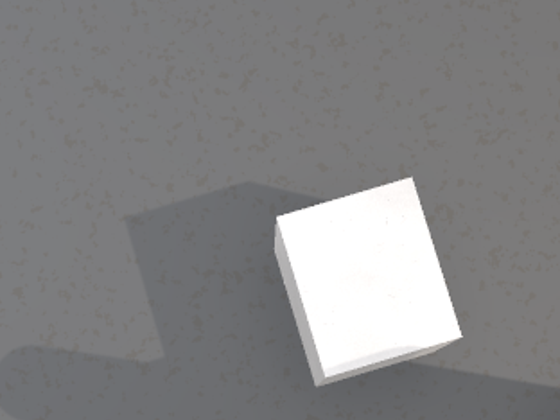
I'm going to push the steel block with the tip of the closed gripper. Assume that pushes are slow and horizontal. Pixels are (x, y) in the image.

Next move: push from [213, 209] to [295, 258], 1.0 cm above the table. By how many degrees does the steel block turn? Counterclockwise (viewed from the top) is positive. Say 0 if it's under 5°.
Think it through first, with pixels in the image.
In the image, it goes mostly right.
The center of mass is at [360, 289]. Projected to the push's height, it's at [356, 296].
The push's line passes through the center of mass.
Pushing right, through the center of mass, slides it with almost no turn.
Answer: 0
